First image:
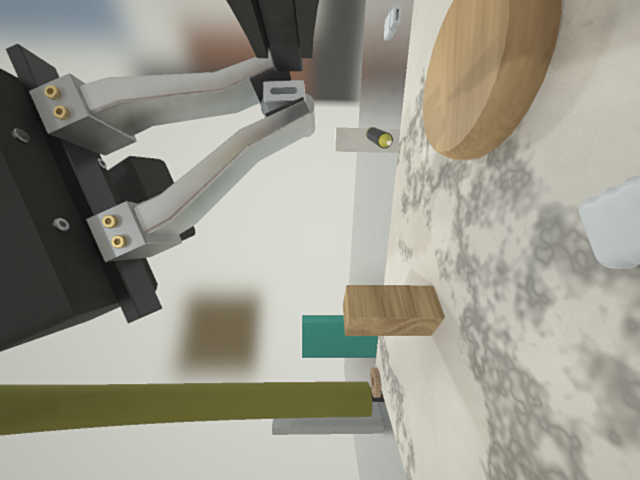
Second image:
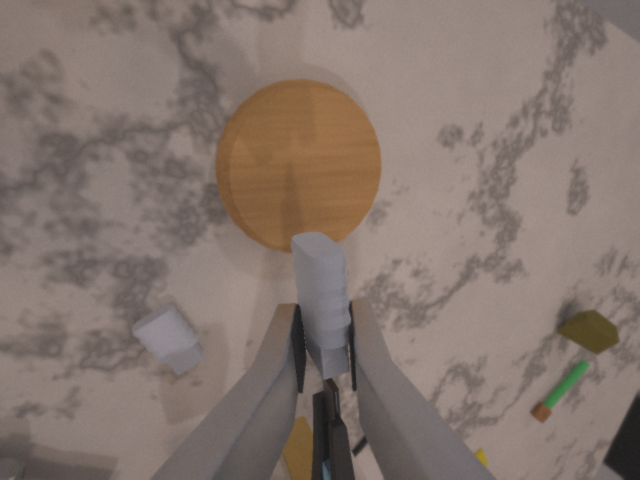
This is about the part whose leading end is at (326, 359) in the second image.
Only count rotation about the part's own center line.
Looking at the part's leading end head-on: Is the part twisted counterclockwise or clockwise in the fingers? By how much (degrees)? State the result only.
22.3° clockwise
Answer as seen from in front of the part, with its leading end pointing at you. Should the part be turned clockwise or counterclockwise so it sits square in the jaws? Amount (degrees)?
22.3° counterclockwise
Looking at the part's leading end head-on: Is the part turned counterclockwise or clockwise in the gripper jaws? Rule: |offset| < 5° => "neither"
Clockwise
